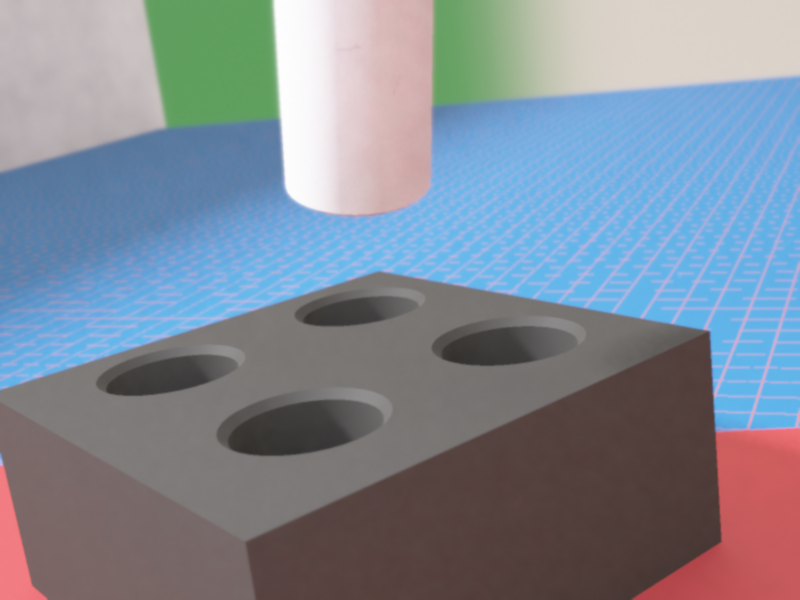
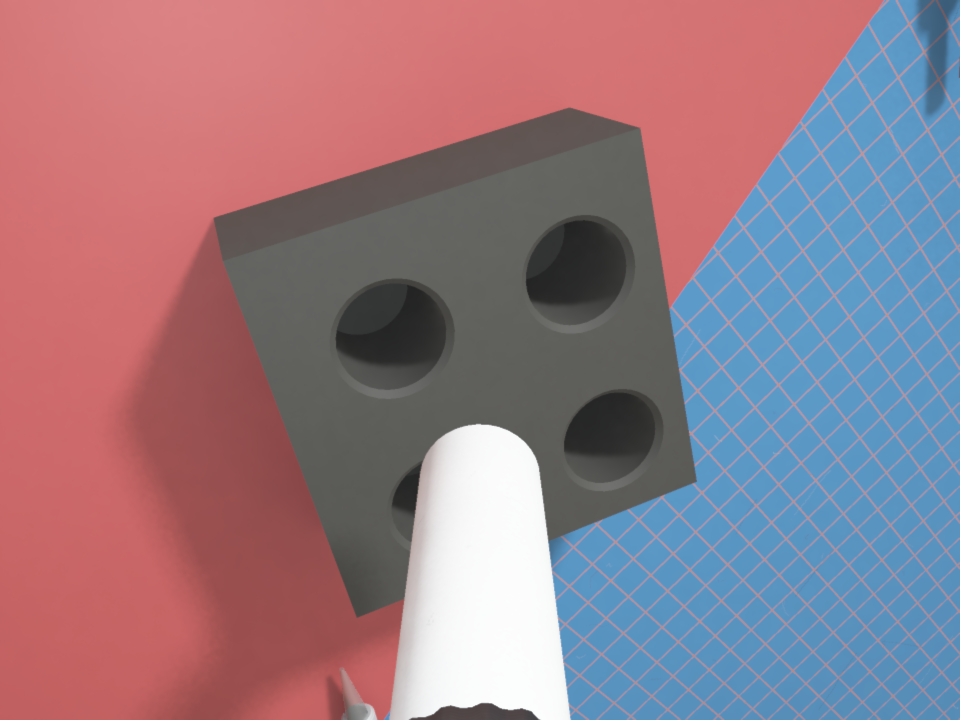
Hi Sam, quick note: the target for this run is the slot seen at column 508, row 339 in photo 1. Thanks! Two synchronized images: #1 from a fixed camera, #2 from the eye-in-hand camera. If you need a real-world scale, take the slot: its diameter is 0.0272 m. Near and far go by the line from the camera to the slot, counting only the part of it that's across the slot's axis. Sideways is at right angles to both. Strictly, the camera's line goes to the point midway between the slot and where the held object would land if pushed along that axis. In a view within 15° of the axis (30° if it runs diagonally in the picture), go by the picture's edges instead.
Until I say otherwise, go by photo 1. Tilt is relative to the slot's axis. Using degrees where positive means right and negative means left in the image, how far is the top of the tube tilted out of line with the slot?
7°
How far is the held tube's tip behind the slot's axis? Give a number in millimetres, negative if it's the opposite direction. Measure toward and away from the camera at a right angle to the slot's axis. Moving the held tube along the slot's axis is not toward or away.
-13.1
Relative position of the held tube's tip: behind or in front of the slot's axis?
in front
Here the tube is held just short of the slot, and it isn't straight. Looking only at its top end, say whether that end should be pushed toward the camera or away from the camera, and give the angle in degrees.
Away from the camera, 16°
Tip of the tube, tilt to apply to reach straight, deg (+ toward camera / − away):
16°
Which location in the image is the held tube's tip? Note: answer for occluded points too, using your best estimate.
[358, 187]
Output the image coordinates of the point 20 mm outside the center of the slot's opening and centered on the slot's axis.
[497, 241]
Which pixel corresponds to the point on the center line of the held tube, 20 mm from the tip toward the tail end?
[356, 80]
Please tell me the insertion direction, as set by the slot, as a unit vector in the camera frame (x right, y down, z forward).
[0.12, 0.96, 0.26]
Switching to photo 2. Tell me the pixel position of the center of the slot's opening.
[443, 506]
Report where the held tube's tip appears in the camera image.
[480, 476]
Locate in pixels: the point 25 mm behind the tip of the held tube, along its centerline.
[480, 538]
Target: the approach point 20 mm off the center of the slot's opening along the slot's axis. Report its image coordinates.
[465, 546]
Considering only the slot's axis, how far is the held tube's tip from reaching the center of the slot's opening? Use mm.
36.0 mm
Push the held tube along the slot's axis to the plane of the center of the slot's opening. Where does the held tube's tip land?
[436, 410]
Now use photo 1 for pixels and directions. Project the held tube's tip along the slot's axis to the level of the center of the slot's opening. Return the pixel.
[384, 375]
